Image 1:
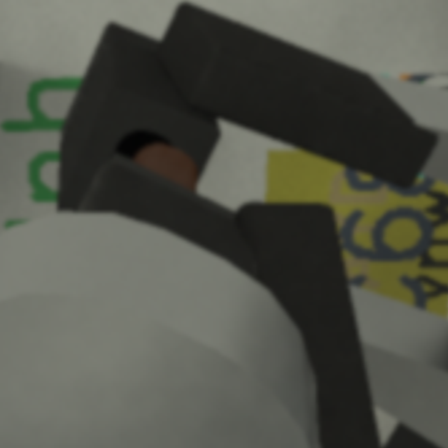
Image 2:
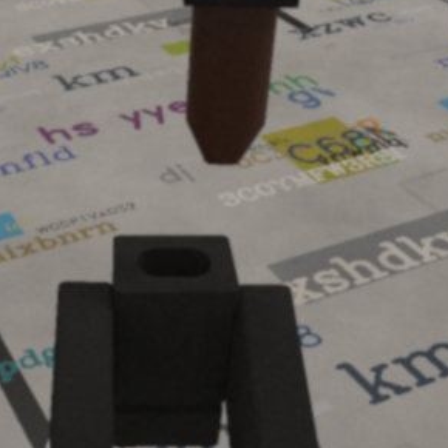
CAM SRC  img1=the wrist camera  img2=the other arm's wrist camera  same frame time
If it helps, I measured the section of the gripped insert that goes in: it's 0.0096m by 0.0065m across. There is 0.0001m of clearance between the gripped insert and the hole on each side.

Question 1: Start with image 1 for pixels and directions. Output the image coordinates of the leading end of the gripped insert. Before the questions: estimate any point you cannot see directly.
(158, 177)

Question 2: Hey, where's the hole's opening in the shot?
(137, 172)

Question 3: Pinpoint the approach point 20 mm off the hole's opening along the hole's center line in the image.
(144, 240)

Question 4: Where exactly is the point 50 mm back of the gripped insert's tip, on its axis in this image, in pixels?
(108, 385)

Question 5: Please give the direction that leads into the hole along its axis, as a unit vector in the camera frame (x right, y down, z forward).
[0.09, -0.38, 0.92]

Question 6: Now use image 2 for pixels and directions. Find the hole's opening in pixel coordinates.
(174, 262)

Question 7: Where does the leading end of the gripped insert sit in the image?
(221, 160)

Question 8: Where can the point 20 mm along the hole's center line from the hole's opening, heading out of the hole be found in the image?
(184, 126)

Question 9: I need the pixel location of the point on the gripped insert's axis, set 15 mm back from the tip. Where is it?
(232, 37)

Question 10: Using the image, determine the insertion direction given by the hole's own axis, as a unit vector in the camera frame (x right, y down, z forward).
[-0.02, 0.76, 0.65]

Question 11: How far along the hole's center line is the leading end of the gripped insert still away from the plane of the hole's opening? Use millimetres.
15.2 mm

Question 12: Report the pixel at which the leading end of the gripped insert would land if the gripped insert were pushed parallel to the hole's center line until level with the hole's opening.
(210, 260)

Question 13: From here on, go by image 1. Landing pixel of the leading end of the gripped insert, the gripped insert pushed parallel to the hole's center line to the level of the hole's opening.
(152, 131)

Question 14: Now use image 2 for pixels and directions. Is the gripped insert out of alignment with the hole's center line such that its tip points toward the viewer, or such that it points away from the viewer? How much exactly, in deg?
toward, 7°

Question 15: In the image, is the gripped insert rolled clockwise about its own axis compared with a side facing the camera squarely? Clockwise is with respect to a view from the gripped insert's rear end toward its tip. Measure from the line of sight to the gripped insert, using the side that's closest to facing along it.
no

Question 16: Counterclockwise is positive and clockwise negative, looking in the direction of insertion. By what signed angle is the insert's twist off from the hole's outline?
-3°

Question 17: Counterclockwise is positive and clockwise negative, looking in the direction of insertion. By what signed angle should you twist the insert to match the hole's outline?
+3°

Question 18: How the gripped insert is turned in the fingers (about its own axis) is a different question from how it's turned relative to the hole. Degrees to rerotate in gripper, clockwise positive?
-23°

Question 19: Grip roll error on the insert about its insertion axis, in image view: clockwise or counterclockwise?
clockwise

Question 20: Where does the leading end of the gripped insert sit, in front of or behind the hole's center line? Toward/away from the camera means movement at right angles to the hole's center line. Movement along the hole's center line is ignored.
behind

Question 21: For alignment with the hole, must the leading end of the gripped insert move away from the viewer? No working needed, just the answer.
no

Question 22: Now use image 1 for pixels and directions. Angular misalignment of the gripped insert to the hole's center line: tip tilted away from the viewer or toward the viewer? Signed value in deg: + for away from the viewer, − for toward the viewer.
3

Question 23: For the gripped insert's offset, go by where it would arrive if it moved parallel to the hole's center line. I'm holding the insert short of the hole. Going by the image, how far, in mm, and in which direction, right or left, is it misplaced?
2.1 mm, right
